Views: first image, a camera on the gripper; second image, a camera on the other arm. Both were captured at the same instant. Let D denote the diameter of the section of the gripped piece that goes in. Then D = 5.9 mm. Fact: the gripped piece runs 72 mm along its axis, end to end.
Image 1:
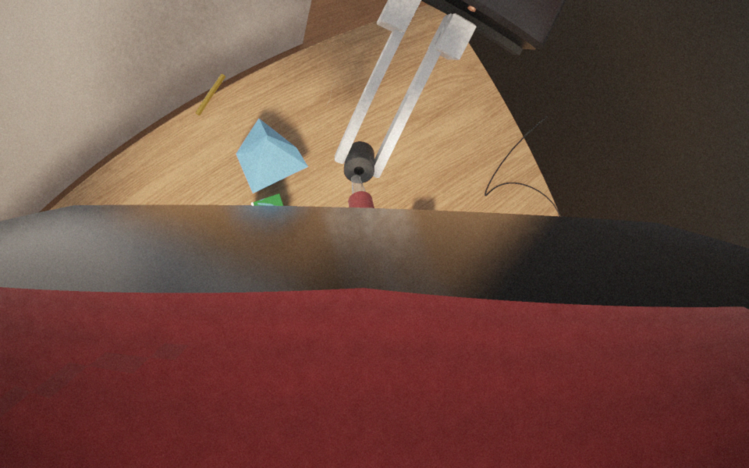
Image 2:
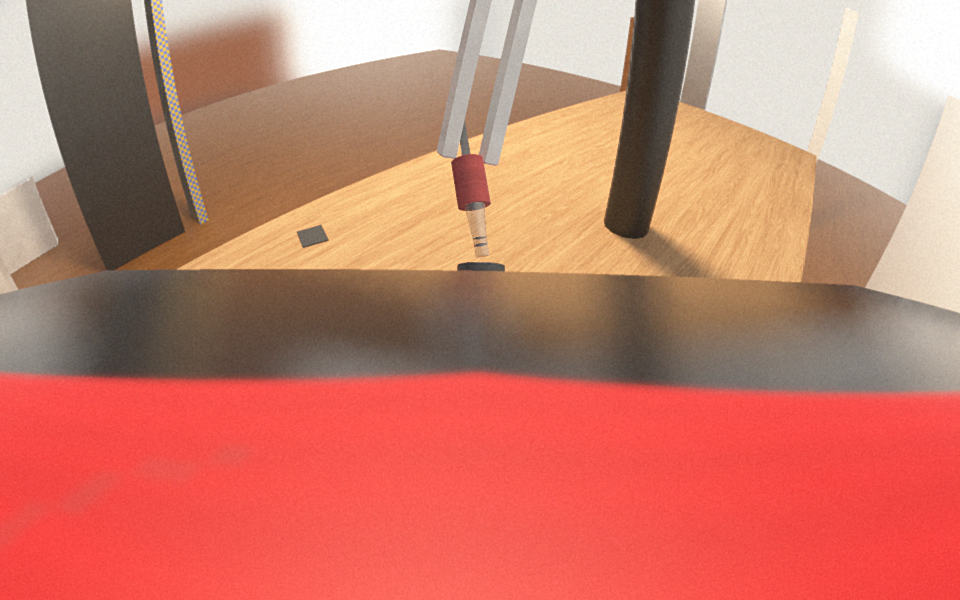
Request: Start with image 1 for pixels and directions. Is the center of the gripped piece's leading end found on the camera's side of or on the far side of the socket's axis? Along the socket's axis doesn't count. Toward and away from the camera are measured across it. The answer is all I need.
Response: Far side

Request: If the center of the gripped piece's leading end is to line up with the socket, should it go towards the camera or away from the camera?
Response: Towards

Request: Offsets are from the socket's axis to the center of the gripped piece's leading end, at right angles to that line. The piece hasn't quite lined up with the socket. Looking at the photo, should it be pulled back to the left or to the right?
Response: It should be pulled back to the right.

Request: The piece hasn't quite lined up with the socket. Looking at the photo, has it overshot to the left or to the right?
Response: It has overshot to the left.
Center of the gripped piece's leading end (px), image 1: (355, 178)
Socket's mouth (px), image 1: (358, 170)
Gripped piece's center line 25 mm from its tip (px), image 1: (360, 203)
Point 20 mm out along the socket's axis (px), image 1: (357, 188)
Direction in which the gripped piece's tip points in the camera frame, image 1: [-0.16, -0.71, 0.69]
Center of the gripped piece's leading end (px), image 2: (482, 256)
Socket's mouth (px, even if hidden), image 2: (481, 265)
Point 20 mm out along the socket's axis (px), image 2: (482, 218)
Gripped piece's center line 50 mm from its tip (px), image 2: (464, 147)
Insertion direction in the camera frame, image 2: [-0.02, 1.00, -0.06]
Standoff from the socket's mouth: 0.004 m
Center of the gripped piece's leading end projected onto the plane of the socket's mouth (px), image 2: (482, 266)
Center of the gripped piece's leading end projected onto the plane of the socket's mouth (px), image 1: (355, 174)
